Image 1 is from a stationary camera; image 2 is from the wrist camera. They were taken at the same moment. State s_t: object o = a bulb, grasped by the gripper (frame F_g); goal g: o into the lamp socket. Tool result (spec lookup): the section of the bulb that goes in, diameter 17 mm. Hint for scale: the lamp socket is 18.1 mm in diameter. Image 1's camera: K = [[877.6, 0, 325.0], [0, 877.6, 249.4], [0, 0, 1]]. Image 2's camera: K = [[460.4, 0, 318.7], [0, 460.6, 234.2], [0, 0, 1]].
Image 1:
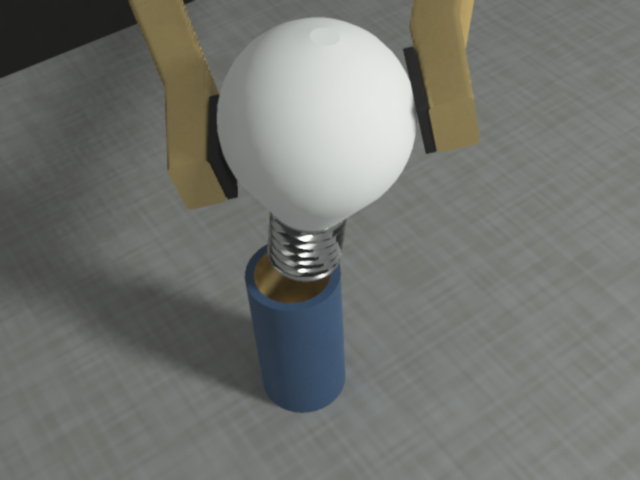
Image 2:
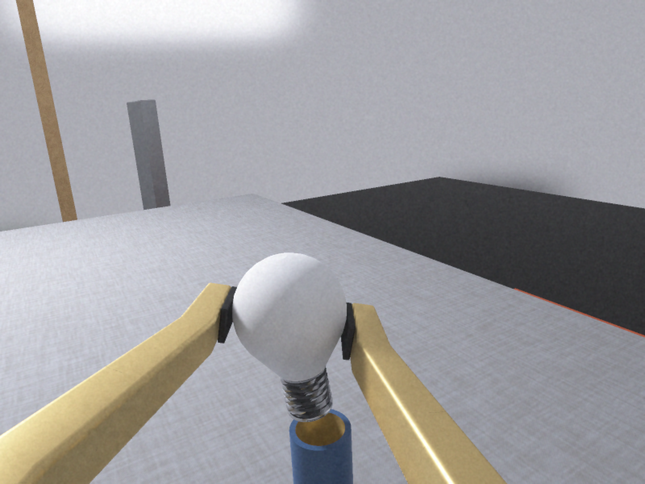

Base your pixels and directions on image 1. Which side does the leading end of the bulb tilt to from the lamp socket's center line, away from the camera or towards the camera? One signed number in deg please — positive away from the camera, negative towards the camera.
0.0

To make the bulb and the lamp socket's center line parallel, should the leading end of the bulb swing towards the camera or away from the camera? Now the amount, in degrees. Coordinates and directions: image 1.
0.0°

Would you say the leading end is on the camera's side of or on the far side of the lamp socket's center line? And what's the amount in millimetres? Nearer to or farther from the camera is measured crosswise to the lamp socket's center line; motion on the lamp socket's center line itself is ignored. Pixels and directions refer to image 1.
camera's side, 1.6 mm

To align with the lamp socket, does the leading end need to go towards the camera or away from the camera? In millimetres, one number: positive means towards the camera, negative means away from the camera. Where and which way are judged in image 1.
-1.6
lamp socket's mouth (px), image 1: (292, 272)
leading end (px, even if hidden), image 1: (304, 255)
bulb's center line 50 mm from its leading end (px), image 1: (321, 74)
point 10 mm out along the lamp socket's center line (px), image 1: (289, 244)
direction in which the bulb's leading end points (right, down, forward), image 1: [-0.08, 0.67, 0.74]
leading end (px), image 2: (310, 407)
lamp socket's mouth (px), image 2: (320, 427)
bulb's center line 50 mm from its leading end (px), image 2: (283, 280)
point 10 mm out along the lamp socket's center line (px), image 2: (318, 404)
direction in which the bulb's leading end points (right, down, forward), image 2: [0.17, 0.94, 0.28]
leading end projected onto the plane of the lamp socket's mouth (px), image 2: (311, 425)
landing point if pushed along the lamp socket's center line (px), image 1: (306, 276)

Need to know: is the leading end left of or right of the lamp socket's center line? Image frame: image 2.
left
